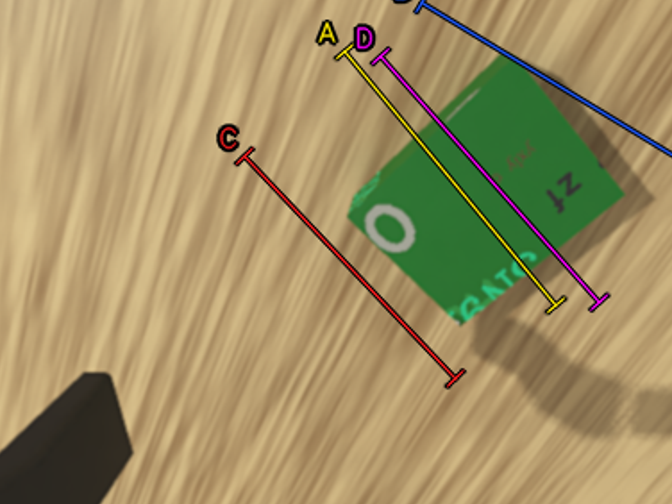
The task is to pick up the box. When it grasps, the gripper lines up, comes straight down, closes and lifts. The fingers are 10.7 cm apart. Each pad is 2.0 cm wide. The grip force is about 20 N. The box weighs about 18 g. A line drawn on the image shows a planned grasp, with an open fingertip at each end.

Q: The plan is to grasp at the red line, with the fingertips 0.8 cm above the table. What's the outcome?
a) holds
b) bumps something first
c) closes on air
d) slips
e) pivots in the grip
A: c
